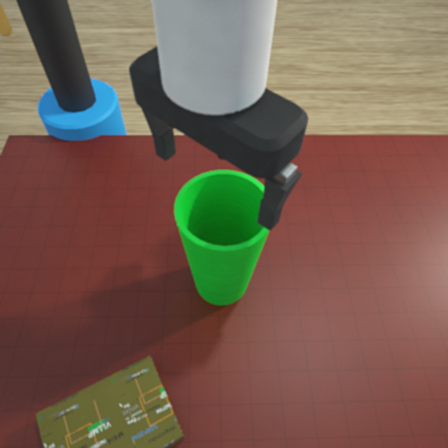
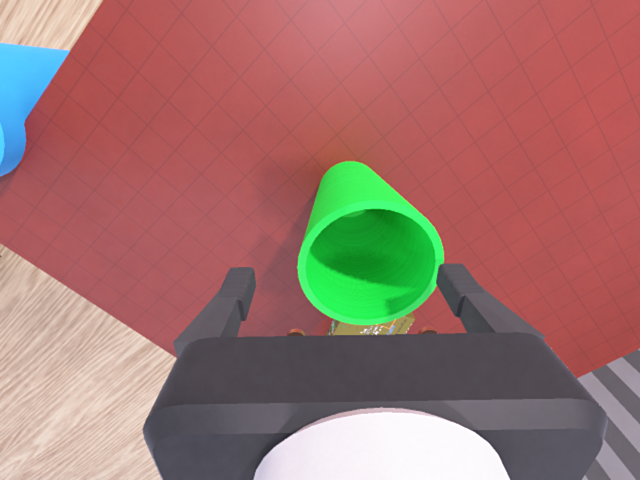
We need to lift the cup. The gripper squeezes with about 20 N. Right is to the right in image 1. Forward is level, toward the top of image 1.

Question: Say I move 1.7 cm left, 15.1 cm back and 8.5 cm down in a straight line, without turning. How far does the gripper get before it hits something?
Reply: All the way
